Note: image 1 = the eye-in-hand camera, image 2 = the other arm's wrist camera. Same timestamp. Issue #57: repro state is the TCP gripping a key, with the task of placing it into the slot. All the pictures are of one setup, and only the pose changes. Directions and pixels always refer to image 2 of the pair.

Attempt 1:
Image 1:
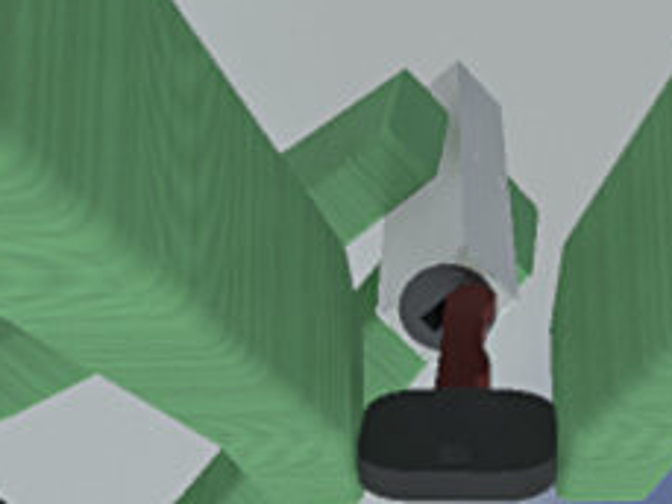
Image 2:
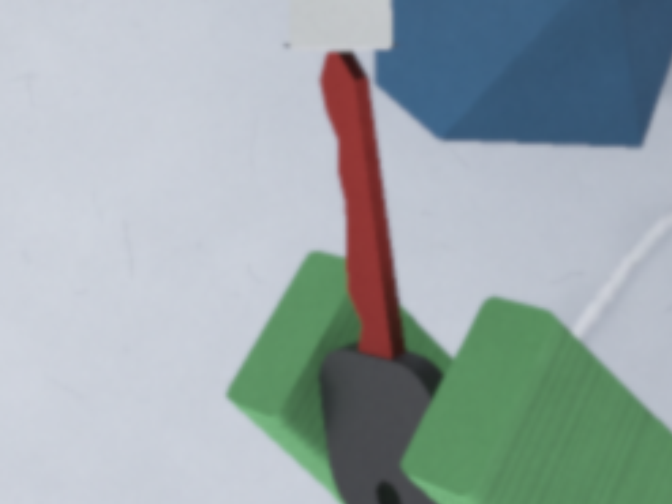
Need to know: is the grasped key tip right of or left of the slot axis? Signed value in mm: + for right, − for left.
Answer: -0.2
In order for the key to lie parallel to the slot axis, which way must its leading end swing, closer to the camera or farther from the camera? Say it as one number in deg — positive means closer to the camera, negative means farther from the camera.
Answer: -2.2
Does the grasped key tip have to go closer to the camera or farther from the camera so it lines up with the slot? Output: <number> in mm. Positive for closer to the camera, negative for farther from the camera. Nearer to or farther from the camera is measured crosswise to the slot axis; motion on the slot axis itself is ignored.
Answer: 4.1
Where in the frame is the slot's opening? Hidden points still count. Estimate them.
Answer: [340, 44]

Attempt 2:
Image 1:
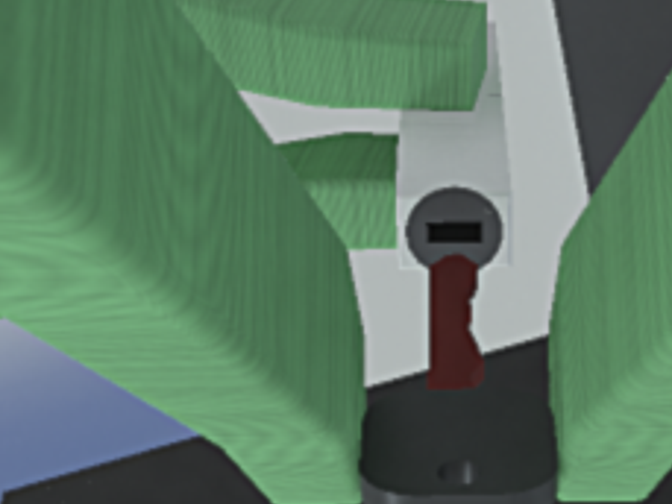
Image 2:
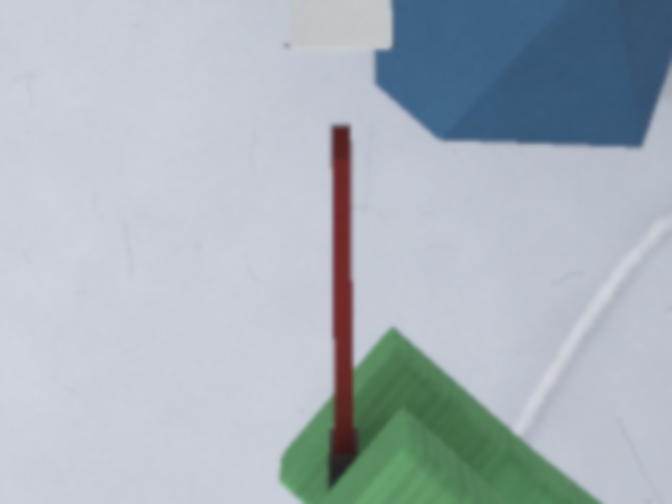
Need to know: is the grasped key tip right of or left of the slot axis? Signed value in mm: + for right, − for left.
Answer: 0.0
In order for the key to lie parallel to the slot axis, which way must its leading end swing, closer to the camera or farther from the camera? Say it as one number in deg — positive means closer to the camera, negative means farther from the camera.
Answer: 0.0
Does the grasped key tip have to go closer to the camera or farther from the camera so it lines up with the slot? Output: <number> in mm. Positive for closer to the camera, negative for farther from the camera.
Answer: 0.0
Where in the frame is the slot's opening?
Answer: [340, 44]
